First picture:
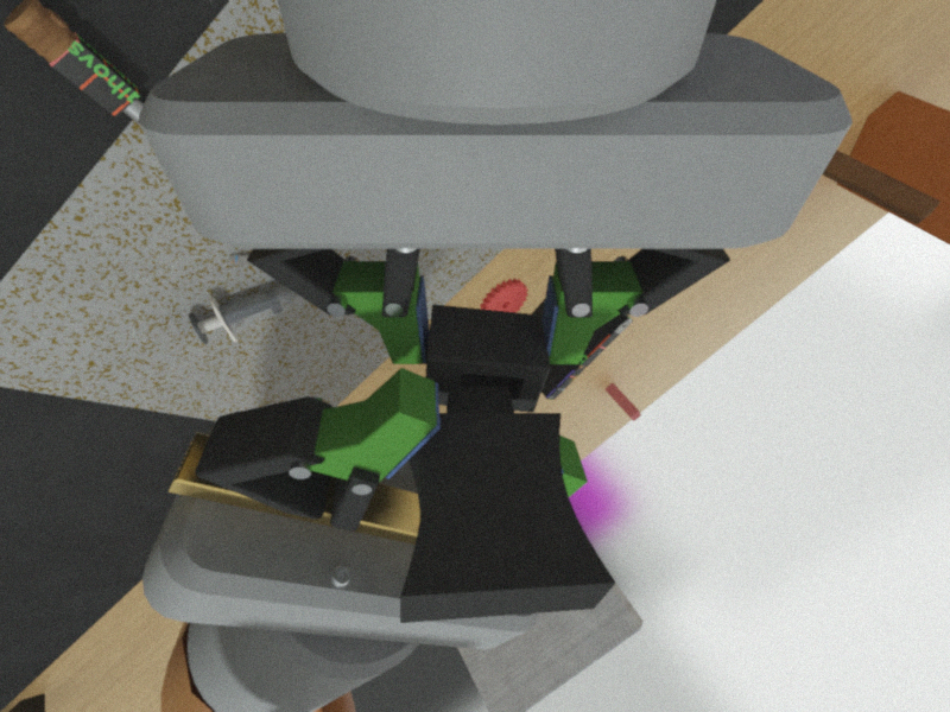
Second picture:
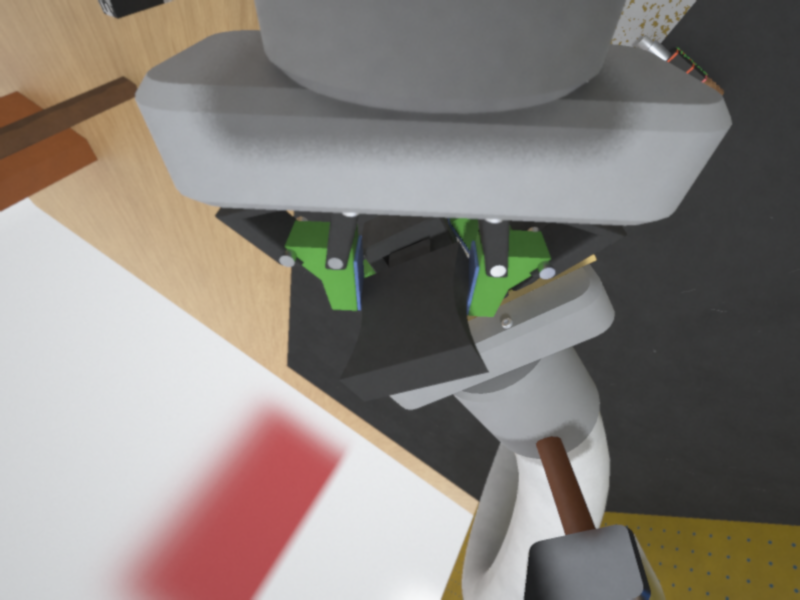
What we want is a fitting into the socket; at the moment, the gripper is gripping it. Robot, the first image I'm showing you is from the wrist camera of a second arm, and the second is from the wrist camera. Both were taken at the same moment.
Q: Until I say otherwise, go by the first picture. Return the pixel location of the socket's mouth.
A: (491, 387)
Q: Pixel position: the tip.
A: (476, 397)
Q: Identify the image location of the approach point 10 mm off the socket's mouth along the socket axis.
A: (492, 414)
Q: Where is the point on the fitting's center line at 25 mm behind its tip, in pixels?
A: (487, 471)
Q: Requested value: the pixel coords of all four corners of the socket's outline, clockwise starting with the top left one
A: (462, 373), (524, 378), (517, 400), (459, 395)
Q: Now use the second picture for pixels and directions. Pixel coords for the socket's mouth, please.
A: (407, 257)
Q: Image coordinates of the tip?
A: (414, 254)
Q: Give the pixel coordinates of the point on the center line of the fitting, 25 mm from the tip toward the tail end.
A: (413, 300)
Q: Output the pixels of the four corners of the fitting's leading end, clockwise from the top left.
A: (391, 253), (428, 238), (438, 254), (401, 268)
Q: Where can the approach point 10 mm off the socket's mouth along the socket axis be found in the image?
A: (407, 272)
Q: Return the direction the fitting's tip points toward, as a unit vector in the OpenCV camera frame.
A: [0.04, -0.72, 0.69]
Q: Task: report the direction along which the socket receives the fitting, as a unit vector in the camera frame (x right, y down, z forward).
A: [-0.01, -0.65, 0.76]
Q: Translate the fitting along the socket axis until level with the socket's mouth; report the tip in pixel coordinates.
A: (414, 250)
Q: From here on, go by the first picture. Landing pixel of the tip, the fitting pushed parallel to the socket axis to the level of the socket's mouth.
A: (476, 389)
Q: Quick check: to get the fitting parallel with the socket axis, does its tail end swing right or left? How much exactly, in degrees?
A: 6° left
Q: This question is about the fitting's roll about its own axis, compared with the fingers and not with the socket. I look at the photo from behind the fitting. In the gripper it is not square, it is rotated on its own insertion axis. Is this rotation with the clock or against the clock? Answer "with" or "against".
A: against
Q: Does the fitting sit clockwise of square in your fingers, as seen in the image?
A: No
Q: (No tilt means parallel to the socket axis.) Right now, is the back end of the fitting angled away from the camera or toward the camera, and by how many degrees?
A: Toward the camera, 3 degrees
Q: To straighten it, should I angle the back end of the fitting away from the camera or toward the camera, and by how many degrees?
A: Away from the camera, 3 degrees
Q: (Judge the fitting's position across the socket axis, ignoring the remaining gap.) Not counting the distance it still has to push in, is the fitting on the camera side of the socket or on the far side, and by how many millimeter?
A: On the far side, 1 mm.
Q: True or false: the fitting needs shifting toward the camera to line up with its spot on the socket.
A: True
